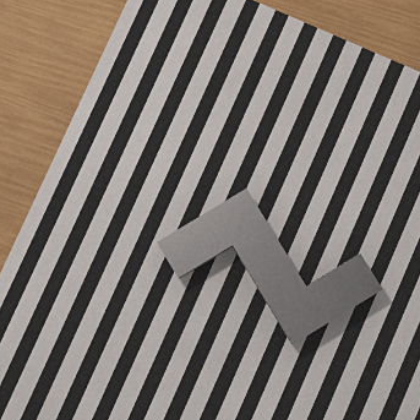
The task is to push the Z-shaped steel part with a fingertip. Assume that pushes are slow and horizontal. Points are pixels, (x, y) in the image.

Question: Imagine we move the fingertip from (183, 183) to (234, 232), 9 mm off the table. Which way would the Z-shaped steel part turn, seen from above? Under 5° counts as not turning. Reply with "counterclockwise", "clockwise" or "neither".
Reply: neither
